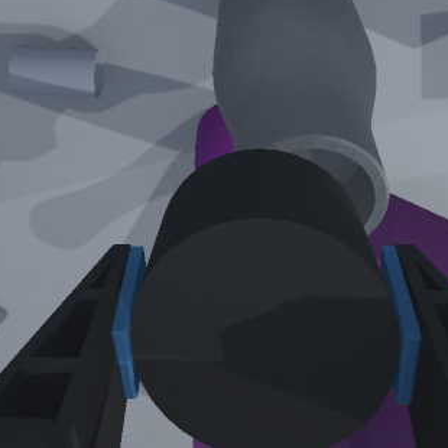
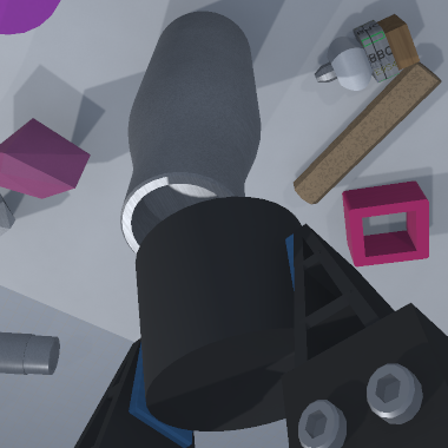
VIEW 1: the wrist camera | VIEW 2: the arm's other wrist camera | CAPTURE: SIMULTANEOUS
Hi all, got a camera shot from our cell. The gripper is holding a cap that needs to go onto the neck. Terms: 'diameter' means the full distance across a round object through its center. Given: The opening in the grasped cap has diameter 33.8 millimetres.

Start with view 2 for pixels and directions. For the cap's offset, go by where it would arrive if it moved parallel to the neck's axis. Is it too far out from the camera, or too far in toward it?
Too far in toward the camera, 5.8 mm.
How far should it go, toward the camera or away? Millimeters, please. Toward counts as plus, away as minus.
-5.8 mm
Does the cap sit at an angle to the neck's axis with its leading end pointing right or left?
left
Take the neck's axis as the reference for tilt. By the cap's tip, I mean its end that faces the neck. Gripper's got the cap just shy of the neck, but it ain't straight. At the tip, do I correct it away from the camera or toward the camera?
Away
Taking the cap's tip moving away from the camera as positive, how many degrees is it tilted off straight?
-11°
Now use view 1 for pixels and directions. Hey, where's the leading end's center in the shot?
(260, 245)
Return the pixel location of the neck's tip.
(310, 200)
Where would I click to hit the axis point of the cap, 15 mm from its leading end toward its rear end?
(261, 290)
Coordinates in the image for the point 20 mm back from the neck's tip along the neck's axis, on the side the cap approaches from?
(320, 275)
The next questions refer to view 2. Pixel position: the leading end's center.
(220, 255)
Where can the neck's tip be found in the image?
(182, 227)
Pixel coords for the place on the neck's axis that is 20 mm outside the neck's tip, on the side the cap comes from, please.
(175, 285)
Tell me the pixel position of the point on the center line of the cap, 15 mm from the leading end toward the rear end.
(235, 317)
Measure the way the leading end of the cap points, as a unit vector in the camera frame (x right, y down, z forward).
[-0.14, -0.62, 0.77]
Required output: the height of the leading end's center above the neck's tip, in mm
15.8 mm
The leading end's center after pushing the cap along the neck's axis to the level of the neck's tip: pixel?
(221, 211)
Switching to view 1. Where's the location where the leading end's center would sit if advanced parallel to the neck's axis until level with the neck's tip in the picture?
(259, 189)
